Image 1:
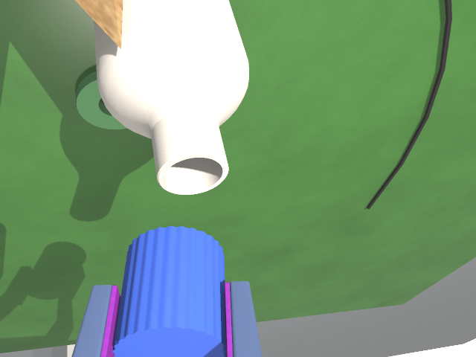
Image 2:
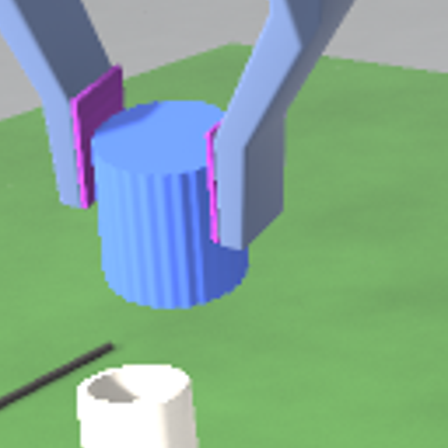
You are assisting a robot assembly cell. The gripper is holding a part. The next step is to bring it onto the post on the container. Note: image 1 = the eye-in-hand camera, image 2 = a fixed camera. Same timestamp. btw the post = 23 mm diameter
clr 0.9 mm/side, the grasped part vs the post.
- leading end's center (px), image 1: (176, 256)
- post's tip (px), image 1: (193, 175)
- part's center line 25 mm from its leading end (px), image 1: (171, 335)
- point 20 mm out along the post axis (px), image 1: (204, 230)
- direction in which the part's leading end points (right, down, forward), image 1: [-0.05, -0.71, 0.70]
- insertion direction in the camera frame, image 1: [-0.20, -0.82, 0.54]
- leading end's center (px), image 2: (176, 268)
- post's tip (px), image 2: (133, 384)
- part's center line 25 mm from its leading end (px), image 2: (168, 159)
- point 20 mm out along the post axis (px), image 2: (121, 291)
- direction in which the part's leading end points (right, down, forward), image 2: [0.06, 0.81, 0.59]
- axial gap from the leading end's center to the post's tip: 23.4 mm
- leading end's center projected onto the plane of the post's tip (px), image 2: (189, 377)
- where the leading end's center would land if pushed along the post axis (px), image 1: (166, 191)
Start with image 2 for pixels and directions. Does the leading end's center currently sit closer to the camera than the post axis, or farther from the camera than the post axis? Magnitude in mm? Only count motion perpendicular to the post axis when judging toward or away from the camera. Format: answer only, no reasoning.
farther, 0.4 mm
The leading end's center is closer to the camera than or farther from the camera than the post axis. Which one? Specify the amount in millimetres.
farther, 0.4 mm
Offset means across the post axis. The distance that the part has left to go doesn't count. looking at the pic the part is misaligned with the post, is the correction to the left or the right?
to the left
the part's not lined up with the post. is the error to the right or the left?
to the right
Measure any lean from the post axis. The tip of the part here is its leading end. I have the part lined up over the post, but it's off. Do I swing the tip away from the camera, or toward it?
Toward the camera.
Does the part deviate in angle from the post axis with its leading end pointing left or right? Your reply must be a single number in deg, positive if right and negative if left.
-1
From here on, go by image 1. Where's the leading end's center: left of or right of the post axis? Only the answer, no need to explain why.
left
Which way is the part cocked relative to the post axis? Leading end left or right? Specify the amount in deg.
right, 9°
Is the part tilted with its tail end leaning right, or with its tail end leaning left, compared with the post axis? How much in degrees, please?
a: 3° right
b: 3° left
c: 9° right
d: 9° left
d
